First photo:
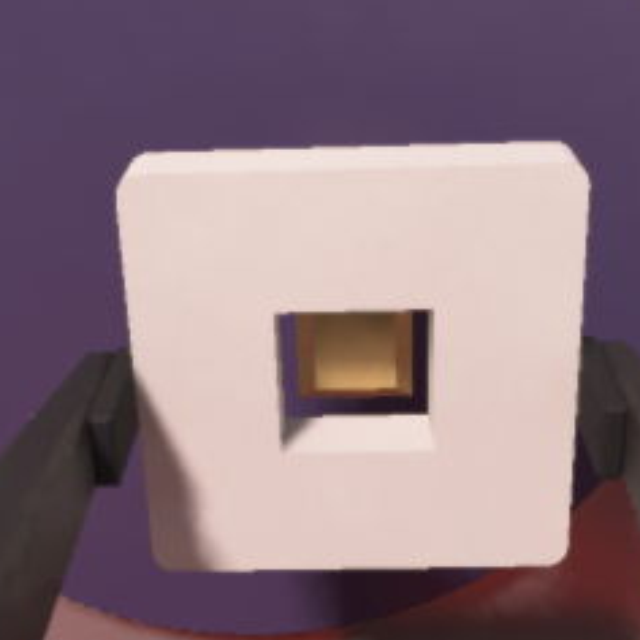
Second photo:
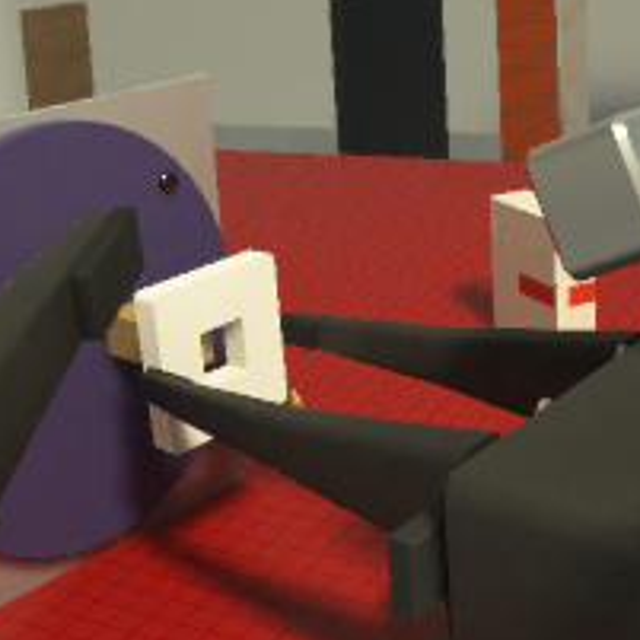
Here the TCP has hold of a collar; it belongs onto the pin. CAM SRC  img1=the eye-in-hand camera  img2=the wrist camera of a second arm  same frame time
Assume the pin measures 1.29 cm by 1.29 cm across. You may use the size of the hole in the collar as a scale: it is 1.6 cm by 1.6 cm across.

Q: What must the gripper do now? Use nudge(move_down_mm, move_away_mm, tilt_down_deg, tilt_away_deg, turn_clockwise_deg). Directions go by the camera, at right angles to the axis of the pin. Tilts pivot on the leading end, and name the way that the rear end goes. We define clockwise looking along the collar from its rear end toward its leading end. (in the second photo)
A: nudge(0.9, 0.5, 0, 0, 0)
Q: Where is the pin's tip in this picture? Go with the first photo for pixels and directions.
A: [354, 352]
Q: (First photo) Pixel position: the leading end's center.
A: [354, 350]
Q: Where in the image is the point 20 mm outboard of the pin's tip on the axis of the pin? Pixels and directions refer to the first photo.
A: [355, 440]
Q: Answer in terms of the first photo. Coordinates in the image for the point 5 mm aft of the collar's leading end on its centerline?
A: [355, 370]
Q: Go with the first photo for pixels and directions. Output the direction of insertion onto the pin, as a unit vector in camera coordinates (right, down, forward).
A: [0.03, -0.40, 0.91]
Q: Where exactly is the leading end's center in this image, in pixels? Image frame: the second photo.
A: [204, 347]
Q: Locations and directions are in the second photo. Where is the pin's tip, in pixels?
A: [200, 349]
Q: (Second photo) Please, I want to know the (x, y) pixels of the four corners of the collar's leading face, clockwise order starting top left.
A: [132, 292], [253, 248], [267, 394], [154, 449]
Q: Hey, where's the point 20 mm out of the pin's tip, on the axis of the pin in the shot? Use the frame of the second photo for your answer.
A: [250, 363]
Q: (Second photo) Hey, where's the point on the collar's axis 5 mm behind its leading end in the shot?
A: [216, 350]
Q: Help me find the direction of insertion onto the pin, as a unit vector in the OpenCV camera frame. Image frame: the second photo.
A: [-0.82, -0.11, 0.56]
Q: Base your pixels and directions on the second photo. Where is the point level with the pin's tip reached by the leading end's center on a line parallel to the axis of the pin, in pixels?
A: [200, 346]
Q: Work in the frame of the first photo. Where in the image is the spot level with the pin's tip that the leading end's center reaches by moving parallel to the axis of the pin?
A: [354, 344]
